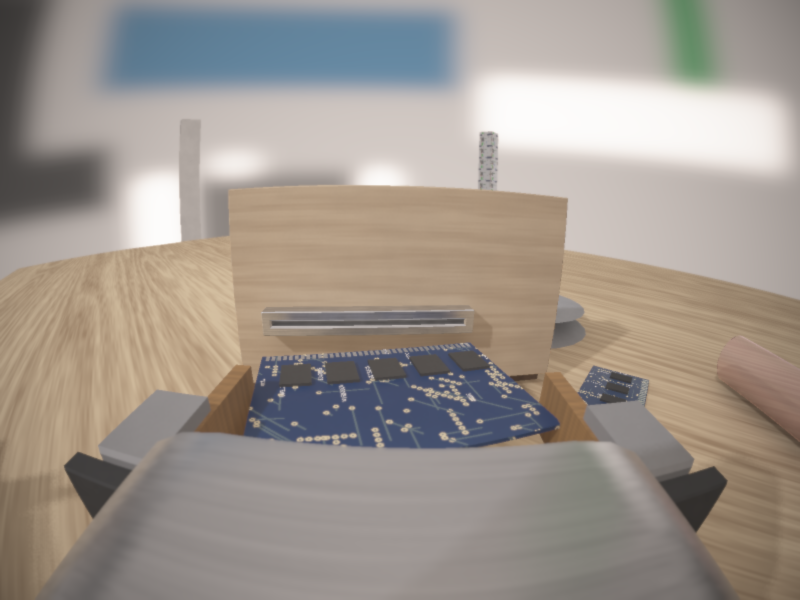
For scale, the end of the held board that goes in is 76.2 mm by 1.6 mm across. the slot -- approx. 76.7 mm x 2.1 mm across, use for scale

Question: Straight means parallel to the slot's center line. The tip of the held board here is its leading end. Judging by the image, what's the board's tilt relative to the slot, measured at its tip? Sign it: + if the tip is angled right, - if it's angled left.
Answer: -8°
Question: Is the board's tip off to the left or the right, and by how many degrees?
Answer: The left, 8°
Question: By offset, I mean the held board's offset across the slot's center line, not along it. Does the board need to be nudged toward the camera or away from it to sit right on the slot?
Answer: Toward it
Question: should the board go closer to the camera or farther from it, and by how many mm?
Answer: closer to the camera, 5.5 mm
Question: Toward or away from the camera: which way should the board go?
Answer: Toward the camera
